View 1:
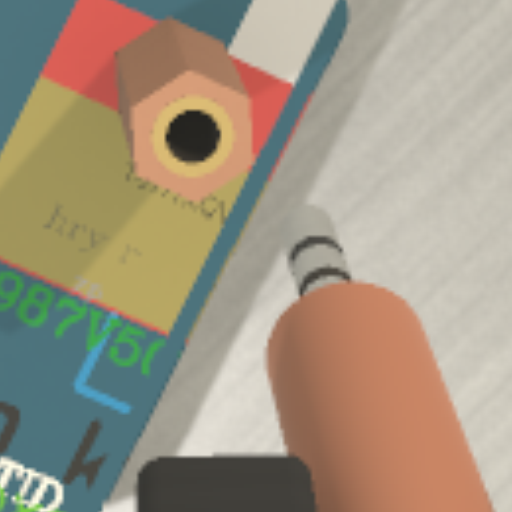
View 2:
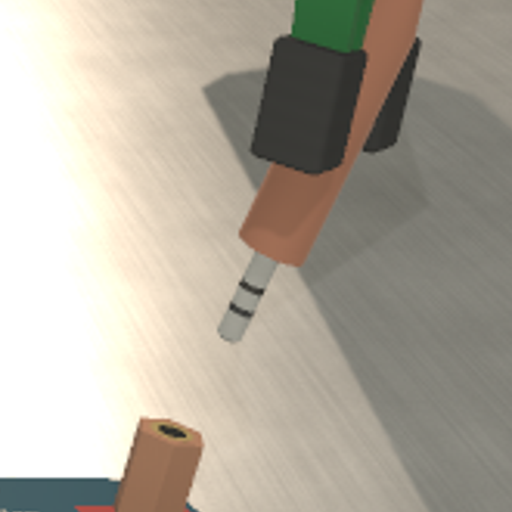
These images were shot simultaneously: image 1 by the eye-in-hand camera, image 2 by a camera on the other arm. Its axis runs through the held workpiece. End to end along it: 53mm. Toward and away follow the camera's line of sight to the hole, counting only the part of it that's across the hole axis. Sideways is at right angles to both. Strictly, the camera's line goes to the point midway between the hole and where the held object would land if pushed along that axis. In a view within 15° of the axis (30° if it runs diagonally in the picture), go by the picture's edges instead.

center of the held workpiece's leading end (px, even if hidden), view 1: (305, 224)
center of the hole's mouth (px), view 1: (192, 136)
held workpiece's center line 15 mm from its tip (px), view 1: (349, 364)
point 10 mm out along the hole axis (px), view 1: (212, 188)
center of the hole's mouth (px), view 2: (171, 431)
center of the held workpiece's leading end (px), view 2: (227, 338)
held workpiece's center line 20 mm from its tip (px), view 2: (290, 208)
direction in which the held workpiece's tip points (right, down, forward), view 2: [-0.41, 0.85, 0.34]
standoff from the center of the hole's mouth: 13.4 mm
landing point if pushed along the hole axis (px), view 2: (199, 428)
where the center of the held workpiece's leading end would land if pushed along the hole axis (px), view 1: (270, 150)
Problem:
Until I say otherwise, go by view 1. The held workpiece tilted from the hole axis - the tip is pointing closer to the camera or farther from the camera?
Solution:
closer
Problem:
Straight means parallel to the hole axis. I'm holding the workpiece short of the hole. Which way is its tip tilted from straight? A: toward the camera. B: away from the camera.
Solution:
A
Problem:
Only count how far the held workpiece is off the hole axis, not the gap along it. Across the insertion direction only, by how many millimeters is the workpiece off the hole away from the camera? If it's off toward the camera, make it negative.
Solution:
+3.3 mm
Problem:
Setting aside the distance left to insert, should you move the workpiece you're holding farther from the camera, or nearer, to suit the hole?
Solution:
Nearer
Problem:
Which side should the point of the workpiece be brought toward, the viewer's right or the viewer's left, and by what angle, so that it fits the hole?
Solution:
The viewer's left, 4°
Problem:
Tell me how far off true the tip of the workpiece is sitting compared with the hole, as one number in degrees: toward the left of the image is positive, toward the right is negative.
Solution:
-4°
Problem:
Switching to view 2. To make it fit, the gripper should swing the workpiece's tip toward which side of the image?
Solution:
Right
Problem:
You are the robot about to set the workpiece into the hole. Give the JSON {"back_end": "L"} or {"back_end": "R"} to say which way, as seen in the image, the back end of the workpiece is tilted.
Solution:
{"back_end": "R"}
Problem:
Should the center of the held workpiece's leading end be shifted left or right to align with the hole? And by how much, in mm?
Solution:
3.4 mm left
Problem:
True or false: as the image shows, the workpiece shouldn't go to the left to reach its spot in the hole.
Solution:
False
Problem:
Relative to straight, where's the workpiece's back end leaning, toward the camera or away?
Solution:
It's leaning toward the camera.
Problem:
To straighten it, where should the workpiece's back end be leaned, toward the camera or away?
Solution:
It should be leaned away from the camera.
